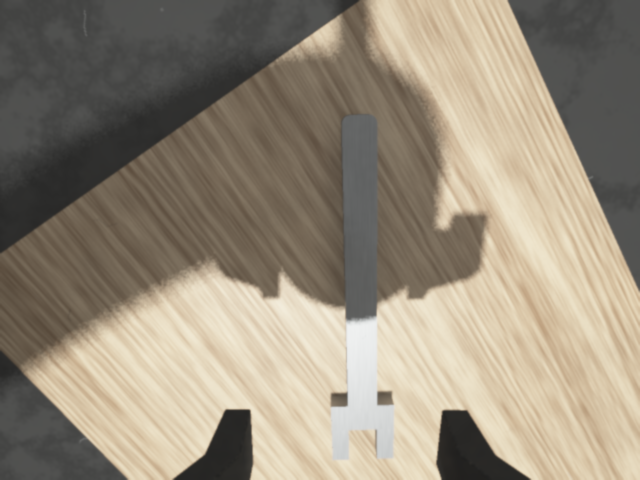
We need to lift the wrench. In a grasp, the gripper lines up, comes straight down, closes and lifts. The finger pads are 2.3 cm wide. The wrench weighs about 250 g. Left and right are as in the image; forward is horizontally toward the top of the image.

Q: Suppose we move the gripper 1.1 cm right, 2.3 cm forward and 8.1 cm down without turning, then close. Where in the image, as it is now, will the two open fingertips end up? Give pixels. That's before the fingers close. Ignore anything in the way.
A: [296, 283] and [422, 283]

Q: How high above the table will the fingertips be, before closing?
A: 0.4 cm

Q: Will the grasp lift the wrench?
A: Yes

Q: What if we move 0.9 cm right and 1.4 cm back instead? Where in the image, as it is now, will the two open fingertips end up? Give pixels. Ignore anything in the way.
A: [279, 468] and [460, 469]

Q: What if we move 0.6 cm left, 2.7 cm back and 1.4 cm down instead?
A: [245, 466] and [408, 467]

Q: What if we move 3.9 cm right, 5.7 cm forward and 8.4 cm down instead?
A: [352, 215] and [482, 216]
